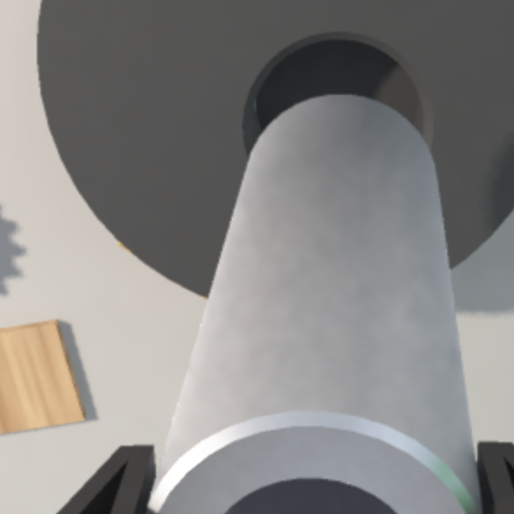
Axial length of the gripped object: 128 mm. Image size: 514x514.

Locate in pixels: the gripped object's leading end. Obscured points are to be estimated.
[340, 190]
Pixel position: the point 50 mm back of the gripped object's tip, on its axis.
[333, 289]
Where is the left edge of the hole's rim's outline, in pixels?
[251, 133]
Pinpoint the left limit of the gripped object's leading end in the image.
[245, 194]
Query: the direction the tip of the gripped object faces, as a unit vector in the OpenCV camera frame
[0.04, -0.47, 0.88]
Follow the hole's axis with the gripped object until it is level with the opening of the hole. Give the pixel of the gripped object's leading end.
[338, 134]
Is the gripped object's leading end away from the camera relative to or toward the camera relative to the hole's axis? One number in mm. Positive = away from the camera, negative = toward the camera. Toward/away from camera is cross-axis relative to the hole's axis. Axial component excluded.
1
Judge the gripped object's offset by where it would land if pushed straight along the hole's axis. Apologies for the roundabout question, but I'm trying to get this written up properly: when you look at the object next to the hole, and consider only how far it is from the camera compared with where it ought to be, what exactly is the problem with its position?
It's too far from the camera
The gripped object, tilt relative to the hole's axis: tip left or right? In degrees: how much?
right, 2°
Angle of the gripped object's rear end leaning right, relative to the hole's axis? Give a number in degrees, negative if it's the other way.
-2
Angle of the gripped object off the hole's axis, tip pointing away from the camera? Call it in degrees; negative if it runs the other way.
0
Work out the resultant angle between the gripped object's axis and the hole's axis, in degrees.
2°
